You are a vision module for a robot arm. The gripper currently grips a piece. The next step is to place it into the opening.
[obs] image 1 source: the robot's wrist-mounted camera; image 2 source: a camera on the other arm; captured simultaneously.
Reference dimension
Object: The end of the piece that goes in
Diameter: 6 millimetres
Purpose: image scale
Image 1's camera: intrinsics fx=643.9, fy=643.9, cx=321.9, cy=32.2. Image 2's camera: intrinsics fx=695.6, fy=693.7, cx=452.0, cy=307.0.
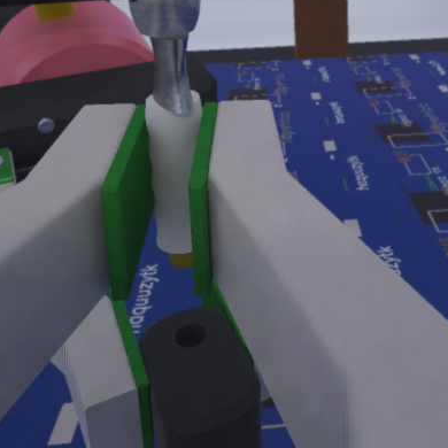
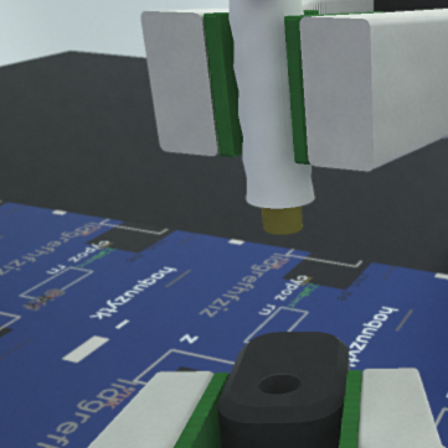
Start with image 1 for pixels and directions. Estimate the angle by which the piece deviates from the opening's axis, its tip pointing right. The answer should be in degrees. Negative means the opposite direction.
0
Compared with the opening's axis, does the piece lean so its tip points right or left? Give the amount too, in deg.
0 degrees
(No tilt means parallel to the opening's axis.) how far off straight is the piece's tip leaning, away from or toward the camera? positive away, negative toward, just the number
-3°
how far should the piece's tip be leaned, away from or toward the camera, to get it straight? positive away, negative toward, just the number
+3°
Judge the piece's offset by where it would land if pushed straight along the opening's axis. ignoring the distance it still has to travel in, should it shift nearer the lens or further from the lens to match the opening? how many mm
further from the lens, 6 mm
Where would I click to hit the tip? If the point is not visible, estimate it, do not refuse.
[185, 259]
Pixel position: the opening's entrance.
[190, 334]
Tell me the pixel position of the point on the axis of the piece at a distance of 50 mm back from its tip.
[165, 10]
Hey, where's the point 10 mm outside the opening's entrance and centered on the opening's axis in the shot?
[187, 297]
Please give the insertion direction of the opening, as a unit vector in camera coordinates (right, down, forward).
[-0.01, 0.94, 0.34]
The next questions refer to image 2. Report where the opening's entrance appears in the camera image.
[279, 383]
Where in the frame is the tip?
[283, 228]
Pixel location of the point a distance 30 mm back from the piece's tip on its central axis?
[267, 22]
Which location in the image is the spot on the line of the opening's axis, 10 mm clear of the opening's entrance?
[275, 327]
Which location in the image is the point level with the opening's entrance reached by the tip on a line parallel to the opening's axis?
[291, 366]
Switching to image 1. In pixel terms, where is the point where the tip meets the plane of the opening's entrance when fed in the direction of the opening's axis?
[192, 356]
